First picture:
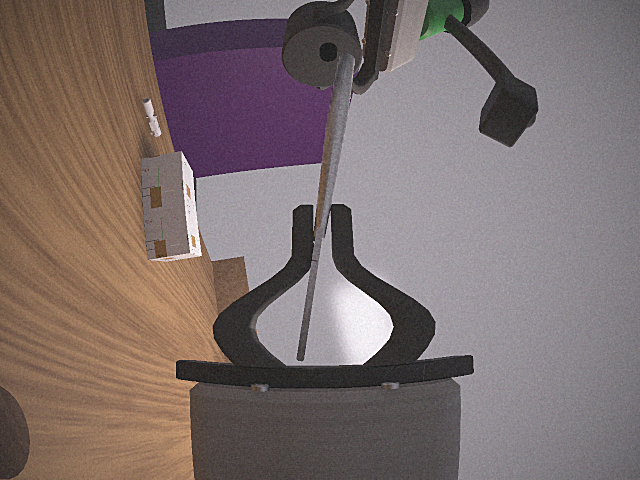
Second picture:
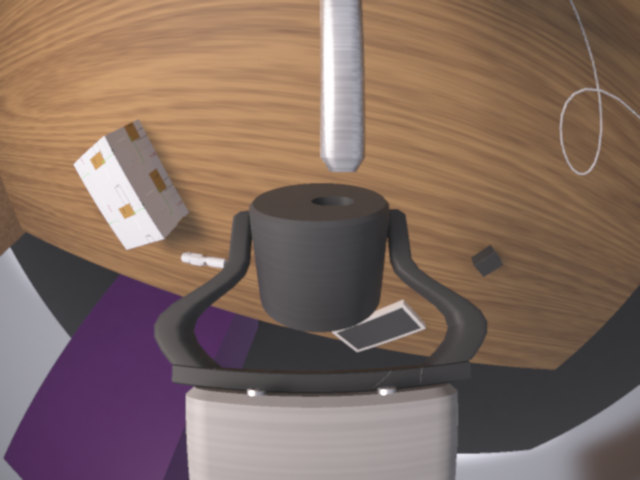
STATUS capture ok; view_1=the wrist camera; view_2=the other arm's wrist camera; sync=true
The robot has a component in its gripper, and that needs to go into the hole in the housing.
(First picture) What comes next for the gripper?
Swing the component's back end 8.7° to the right, pivoting on its leading end. Roll it 4.2° anticlockwise, as seen from its back end. Move the component 9.4 mm to the left and 1.3 mm away from the viewer. Then guide it straight in.
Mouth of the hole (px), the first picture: (328, 52)
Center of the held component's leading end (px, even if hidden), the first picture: (346, 59)
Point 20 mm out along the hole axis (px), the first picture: (329, 71)
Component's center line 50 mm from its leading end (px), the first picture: (337, 121)
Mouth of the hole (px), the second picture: (332, 200)
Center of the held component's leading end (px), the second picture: (342, 171)
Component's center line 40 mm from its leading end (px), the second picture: (341, 35)
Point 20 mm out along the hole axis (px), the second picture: (332, 137)
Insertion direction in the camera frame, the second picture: [0.01, 0.90, 0.44]
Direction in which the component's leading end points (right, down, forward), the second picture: [0.00, 0.96, 0.29]
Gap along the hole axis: 11.2 mm
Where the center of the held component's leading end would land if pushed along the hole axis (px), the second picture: (342, 210)
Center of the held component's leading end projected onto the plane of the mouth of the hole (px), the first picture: (345, 49)
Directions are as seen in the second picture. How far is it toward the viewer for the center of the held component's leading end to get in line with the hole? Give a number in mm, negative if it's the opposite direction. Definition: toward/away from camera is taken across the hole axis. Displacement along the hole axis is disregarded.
-9.0
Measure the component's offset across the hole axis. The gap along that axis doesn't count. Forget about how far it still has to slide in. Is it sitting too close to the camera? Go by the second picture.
Yes
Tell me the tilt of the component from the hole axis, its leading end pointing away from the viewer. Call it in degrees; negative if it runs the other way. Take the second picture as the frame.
-8.8
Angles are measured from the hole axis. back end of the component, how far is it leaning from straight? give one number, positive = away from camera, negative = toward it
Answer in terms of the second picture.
+8.8°
